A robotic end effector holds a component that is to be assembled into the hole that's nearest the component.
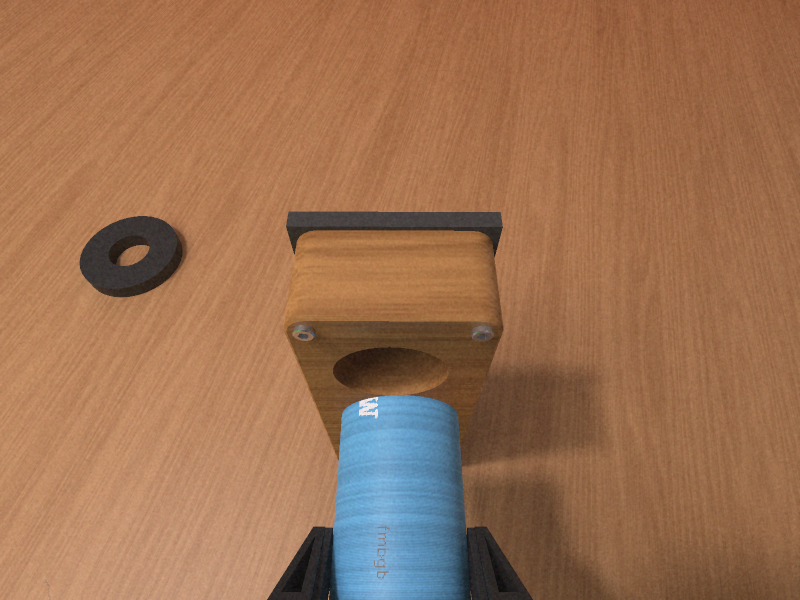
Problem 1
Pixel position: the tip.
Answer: (400, 416)

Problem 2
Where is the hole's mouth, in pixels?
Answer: (390, 373)

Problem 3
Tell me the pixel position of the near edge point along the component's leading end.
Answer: (400, 394)

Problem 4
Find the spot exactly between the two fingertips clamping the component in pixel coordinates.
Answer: (400, 542)

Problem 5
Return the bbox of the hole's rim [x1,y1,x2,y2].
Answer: [332, 347, 448, 395]

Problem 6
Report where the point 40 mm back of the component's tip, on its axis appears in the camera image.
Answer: (400, 578)

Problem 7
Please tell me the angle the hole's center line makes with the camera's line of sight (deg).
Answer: 66°

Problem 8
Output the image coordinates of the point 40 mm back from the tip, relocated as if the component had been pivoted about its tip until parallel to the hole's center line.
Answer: (399, 578)

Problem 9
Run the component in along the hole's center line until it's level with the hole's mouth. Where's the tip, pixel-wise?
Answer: (400, 378)

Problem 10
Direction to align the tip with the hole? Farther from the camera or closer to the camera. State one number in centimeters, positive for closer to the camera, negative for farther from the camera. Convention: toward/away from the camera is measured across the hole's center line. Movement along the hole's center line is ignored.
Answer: 0.35

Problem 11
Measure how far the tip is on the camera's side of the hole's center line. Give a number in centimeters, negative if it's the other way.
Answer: -0.35
